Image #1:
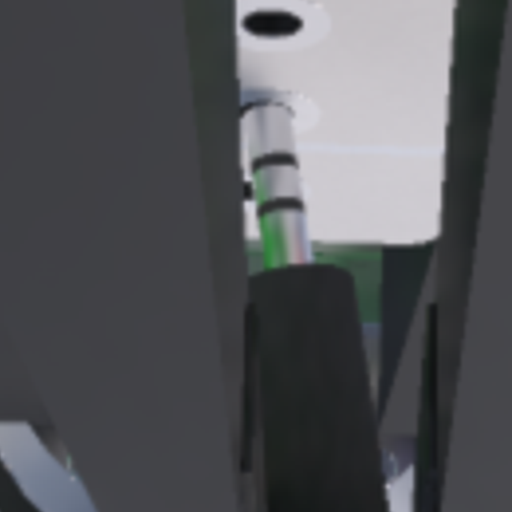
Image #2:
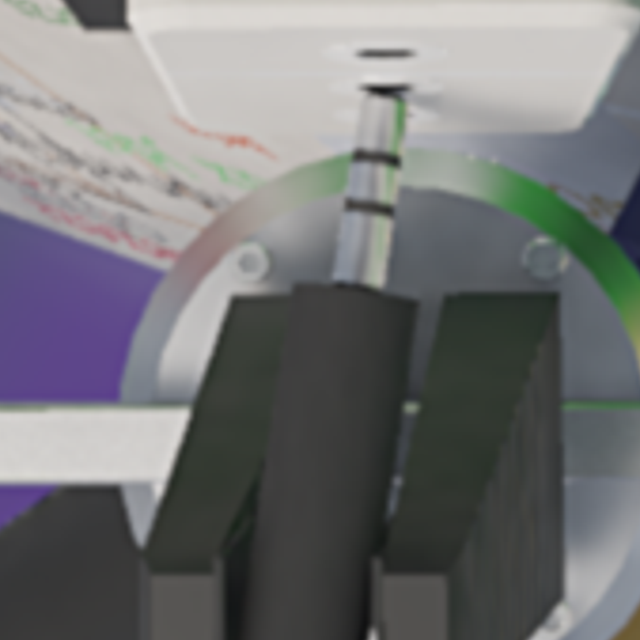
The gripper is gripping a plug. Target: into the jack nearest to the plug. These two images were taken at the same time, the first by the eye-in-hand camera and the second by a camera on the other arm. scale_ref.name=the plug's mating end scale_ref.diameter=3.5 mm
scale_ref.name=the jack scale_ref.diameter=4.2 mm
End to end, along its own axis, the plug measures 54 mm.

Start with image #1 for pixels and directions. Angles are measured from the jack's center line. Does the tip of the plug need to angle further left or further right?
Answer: Further right

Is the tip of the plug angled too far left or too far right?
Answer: Too far left

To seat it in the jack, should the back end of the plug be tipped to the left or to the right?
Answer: left

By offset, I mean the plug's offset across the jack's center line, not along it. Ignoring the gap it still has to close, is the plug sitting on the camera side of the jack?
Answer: Yes

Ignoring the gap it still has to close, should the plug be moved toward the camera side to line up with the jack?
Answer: No

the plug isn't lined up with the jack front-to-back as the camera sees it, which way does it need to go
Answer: back, away from the camera
